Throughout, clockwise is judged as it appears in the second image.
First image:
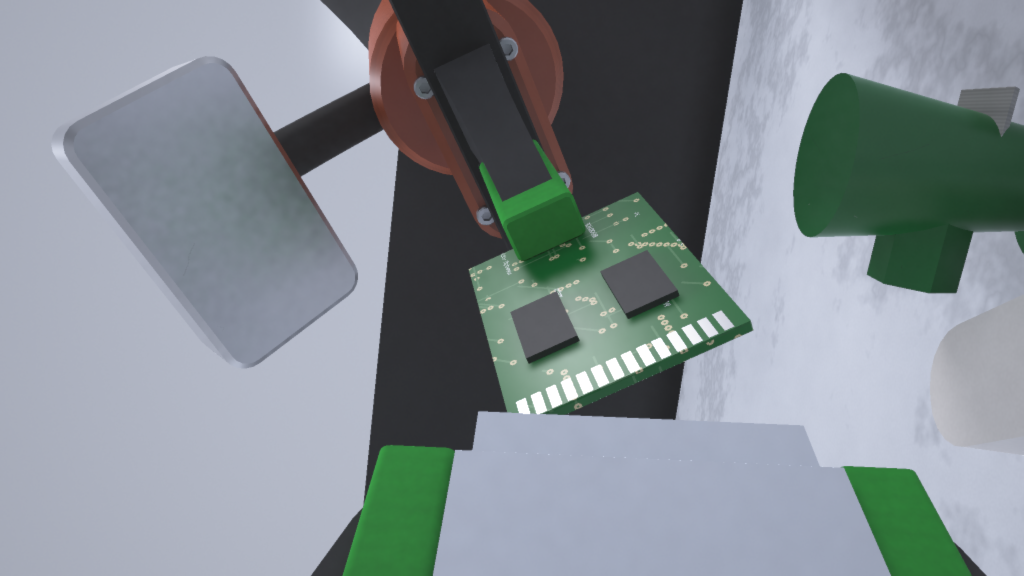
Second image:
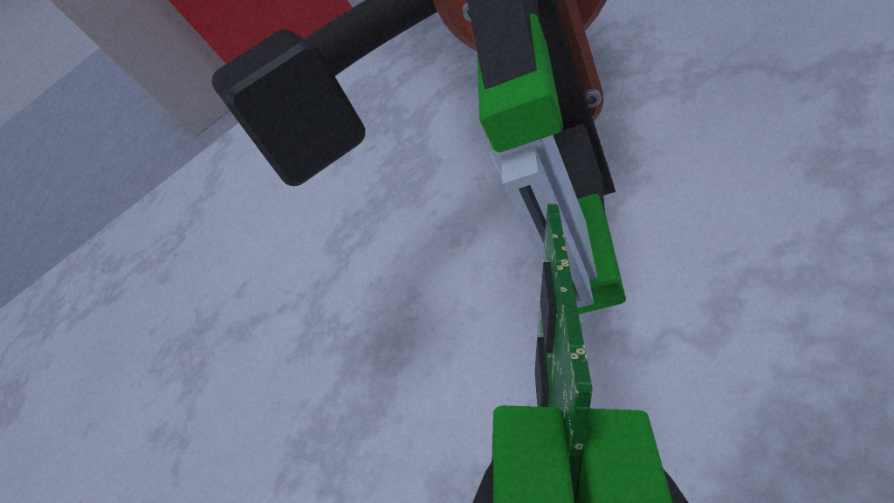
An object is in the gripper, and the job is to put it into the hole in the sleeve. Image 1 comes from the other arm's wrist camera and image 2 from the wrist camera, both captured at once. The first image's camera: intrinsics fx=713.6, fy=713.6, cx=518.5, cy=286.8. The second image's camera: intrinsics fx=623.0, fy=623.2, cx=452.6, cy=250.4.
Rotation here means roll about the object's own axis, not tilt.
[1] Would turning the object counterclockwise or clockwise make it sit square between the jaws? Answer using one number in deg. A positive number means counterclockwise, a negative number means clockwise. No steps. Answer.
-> 0.0
